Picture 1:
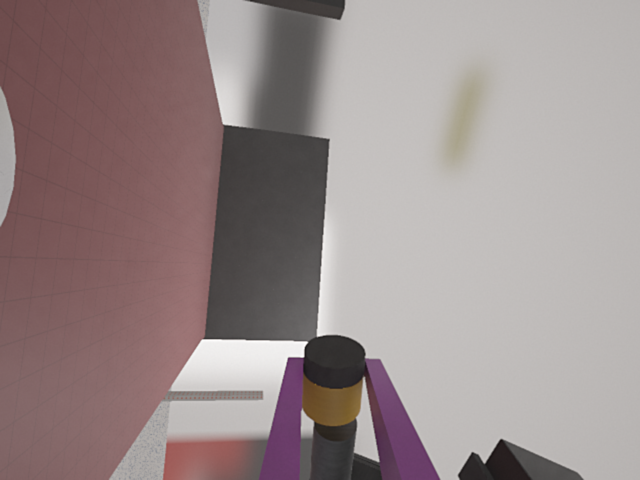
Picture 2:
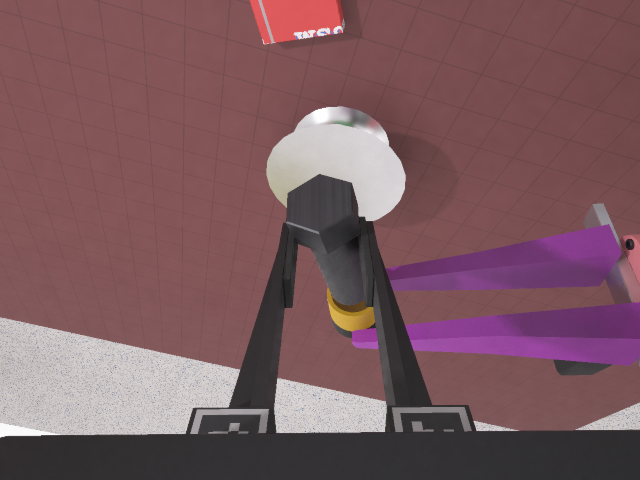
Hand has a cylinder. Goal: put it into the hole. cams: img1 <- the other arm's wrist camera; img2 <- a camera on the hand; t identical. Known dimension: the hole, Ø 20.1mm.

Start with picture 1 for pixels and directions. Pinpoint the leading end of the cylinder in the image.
[335, 421]
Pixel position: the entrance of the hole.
[331, 403]
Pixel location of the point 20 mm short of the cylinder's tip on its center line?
[332, 456]
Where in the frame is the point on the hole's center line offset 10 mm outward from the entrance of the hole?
[329, 424]
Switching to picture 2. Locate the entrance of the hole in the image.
[353, 292]
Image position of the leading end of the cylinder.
[350, 286]
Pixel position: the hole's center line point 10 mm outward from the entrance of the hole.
[352, 280]
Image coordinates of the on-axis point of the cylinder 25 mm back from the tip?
[338, 254]
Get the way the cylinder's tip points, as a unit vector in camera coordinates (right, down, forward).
[0.23, 0.56, 0.80]
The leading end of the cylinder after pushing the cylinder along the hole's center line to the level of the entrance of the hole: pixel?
[351, 296]
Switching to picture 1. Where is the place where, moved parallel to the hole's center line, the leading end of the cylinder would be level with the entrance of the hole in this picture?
[337, 402]
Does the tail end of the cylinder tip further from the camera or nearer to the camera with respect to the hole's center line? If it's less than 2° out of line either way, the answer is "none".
further
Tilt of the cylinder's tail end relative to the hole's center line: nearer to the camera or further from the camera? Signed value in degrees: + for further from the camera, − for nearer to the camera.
8
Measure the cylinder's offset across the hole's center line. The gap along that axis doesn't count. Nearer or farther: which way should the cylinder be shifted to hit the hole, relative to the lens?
Nearer
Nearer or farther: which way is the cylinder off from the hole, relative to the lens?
Farther
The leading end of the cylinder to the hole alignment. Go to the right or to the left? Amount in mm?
left, 2.3 mm
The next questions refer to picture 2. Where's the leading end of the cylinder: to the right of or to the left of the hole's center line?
left
